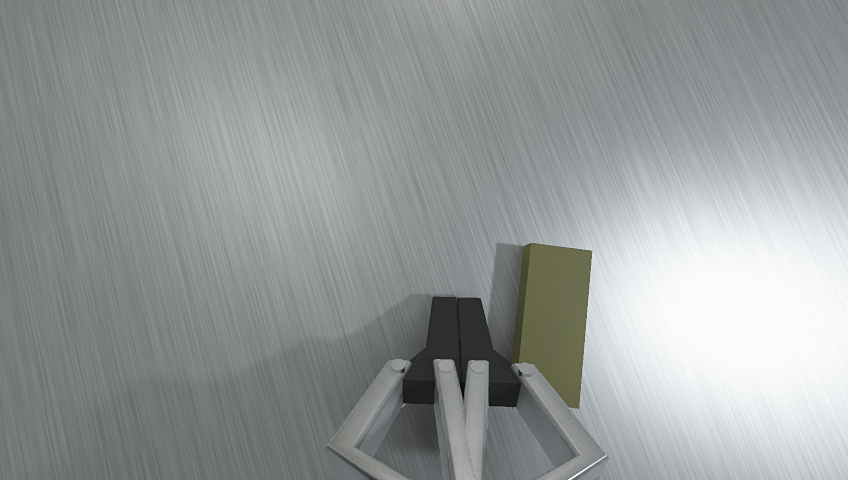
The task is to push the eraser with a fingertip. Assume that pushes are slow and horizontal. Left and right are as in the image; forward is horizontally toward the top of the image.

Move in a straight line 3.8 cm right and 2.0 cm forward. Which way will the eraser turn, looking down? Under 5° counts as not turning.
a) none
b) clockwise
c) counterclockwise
b
